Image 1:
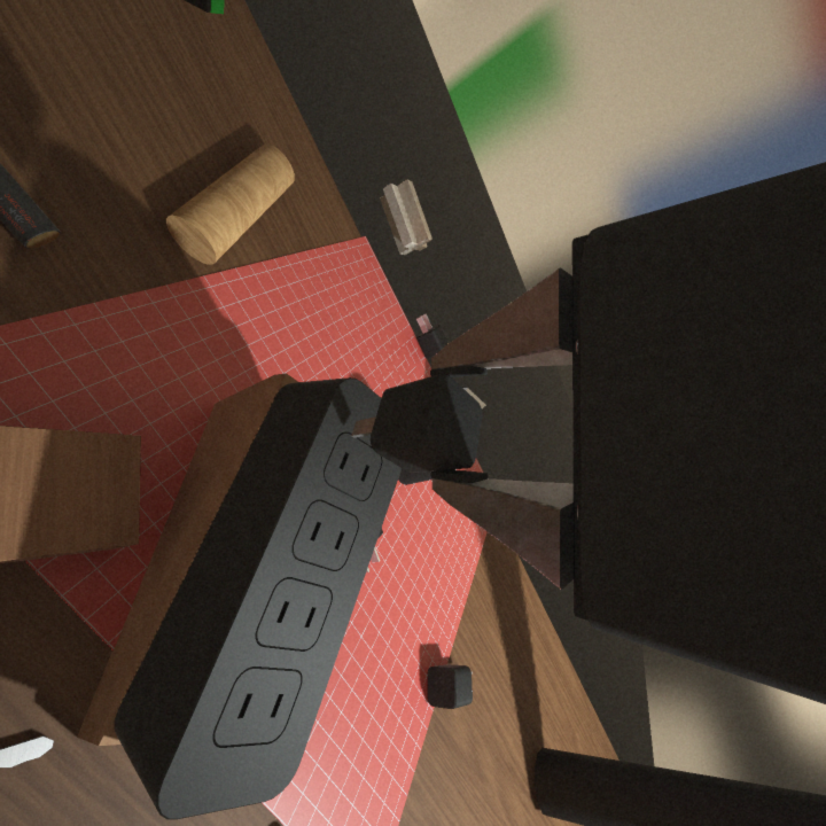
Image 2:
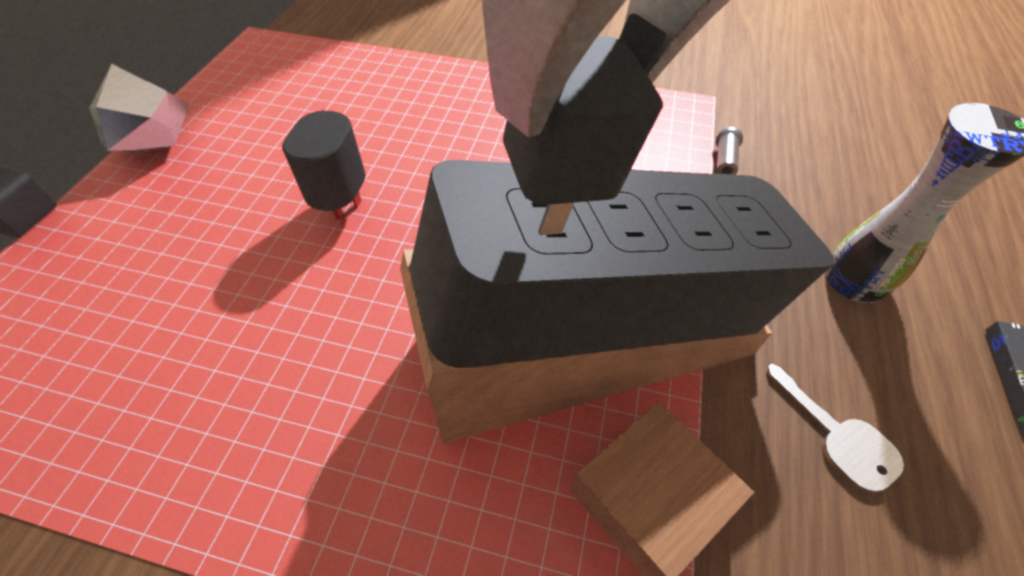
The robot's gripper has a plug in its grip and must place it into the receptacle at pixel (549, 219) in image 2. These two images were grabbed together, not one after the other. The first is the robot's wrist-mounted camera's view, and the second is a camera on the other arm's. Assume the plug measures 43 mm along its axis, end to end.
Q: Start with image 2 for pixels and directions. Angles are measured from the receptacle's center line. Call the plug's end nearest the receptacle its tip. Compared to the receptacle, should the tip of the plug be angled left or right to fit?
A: Left.
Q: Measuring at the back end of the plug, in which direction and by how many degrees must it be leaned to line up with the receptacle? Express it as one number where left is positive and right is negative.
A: -3°
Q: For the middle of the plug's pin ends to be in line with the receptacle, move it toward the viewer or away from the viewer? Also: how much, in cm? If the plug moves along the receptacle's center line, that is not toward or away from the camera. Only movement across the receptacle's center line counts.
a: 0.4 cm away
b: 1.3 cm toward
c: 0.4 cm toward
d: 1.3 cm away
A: d
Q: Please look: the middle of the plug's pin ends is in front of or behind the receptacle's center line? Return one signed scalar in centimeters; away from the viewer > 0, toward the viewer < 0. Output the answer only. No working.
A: -1.3
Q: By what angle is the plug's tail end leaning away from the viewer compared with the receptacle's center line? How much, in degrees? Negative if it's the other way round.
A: -8
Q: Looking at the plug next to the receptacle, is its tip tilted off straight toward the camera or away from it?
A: Its tip is tilted off away from the camera.
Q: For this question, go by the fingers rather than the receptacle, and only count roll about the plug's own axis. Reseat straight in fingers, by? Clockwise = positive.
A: -29°
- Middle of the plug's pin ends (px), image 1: [366, 437]
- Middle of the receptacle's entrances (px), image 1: [355, 467]
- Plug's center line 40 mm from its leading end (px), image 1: [450, 422]
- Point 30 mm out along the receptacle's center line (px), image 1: [410, 474]
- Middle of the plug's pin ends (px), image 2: [542, 214]
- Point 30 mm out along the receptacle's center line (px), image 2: [588, 135]
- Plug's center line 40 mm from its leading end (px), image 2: [588, 84]
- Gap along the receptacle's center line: 1.1 cm
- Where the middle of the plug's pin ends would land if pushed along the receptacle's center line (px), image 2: [529, 242]
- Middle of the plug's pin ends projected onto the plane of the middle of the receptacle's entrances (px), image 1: [348, 436]
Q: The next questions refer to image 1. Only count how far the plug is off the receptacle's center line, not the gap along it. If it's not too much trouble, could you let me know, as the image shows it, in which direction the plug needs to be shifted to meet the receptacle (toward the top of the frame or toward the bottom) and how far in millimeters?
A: Toward the bottom of the frame, 12 mm
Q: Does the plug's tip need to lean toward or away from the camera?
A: It needs to lean toward the camera.
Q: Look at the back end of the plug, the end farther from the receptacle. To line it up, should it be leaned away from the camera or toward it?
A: Away
